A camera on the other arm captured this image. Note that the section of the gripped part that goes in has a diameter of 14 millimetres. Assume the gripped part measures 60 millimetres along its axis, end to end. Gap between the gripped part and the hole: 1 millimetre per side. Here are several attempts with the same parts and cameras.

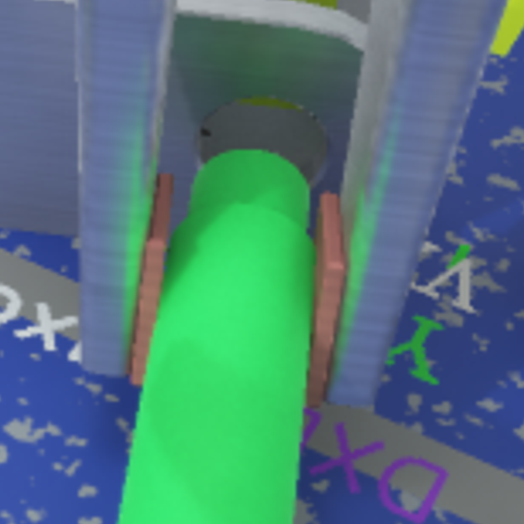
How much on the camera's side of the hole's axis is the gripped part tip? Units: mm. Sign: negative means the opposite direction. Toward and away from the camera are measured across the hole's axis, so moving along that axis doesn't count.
1.7

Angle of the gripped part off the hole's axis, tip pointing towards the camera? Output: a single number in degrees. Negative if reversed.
3

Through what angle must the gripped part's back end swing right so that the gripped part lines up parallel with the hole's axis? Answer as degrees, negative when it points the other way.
3

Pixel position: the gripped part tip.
[251, 190]

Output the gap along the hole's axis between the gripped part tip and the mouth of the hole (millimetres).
9.4

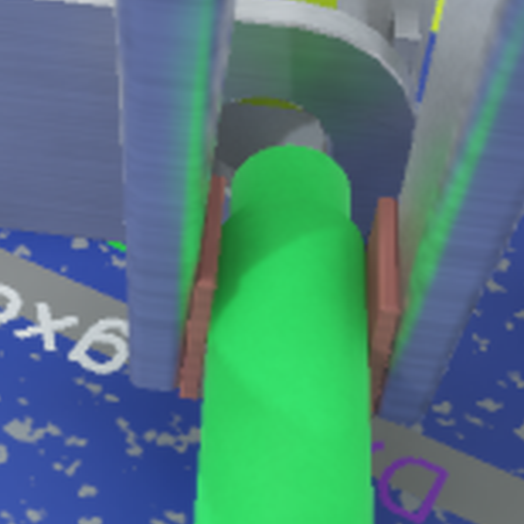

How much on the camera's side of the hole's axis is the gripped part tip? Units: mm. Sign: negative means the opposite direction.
2.3

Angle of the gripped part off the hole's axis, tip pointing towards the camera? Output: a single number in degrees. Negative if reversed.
0

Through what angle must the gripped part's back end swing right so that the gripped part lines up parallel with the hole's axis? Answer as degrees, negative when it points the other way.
-1

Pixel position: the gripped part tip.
[290, 188]

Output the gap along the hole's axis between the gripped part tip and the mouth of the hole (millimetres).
9.4

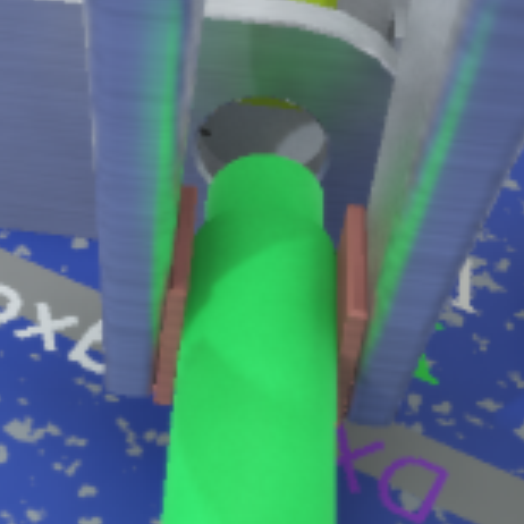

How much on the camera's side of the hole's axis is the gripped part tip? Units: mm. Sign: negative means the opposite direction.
-0.3

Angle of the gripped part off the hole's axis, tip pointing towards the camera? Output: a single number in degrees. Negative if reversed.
0

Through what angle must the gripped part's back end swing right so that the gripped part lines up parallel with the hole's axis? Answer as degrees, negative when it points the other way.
0

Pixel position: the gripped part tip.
[265, 196]

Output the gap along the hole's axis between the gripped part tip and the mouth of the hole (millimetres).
8.1

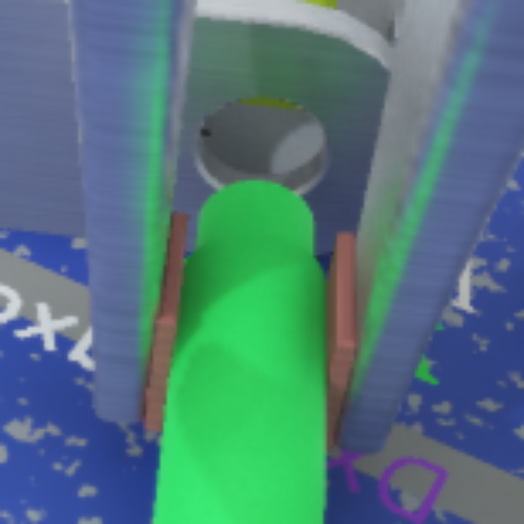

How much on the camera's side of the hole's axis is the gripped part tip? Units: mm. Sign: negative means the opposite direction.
-3.0

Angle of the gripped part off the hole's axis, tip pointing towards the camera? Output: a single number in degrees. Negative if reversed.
0

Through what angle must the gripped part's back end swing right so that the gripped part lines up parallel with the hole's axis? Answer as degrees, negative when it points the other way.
0

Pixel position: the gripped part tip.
[256, 222]

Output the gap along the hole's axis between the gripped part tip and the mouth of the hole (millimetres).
9.7

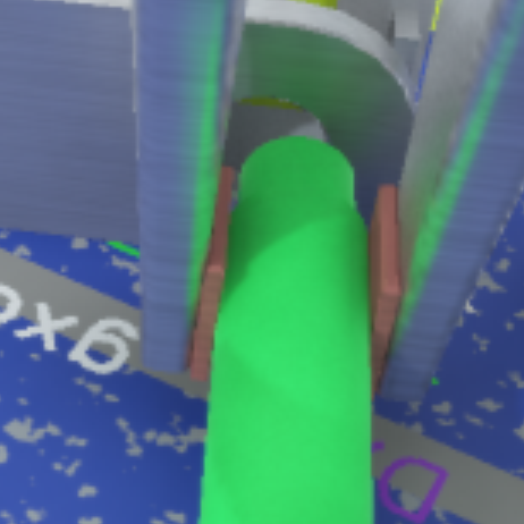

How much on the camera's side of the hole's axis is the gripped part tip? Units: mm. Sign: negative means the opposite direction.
-1.6

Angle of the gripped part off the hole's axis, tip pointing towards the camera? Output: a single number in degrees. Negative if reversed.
0

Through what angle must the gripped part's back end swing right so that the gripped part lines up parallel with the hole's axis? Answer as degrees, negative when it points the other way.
0

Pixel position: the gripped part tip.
[296, 178]

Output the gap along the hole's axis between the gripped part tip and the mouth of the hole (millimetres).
2.9

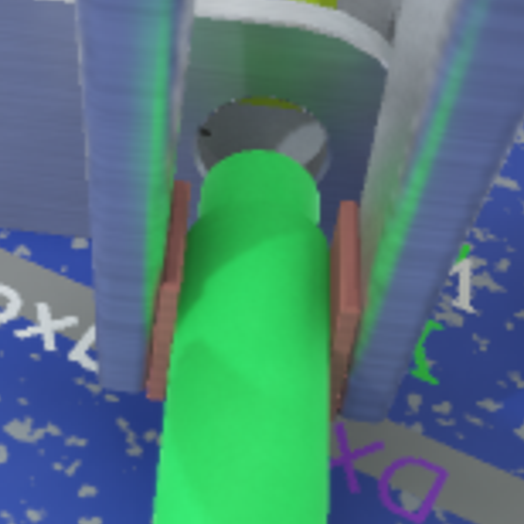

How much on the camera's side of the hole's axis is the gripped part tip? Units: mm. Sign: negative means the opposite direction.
0.0

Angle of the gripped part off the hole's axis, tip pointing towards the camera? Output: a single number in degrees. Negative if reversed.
0

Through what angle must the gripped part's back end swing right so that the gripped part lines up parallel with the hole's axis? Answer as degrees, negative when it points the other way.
0

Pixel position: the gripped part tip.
[259, 192]

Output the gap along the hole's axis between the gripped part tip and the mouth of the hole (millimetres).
7.8

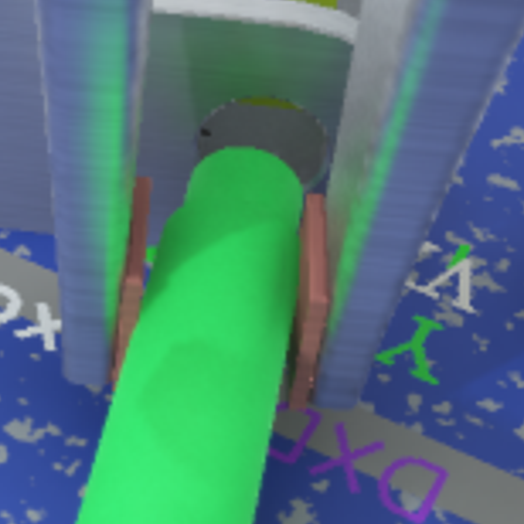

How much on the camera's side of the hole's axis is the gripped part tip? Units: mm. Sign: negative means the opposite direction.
-1.5

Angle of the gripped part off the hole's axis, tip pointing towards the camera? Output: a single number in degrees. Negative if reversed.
1

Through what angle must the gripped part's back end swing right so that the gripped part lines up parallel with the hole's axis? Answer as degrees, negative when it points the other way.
7

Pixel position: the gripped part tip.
[247, 189]

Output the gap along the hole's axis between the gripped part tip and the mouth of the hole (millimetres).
5.6

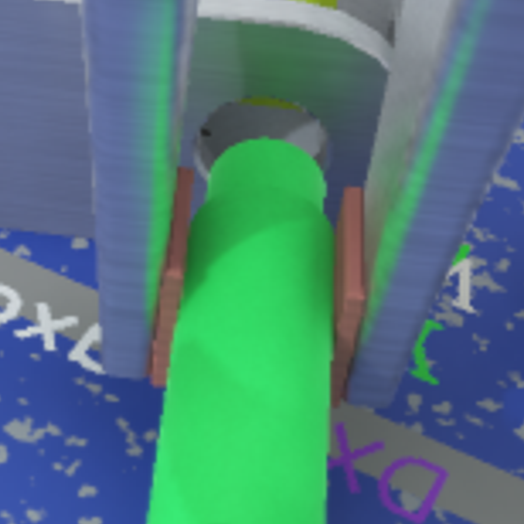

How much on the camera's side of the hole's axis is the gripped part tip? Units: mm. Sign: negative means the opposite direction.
0.5

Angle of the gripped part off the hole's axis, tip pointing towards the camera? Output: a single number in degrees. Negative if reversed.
-2

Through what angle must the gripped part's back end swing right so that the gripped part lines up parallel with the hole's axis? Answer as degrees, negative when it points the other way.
1

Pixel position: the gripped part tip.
[266, 181]

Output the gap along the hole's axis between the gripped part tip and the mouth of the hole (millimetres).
6.3
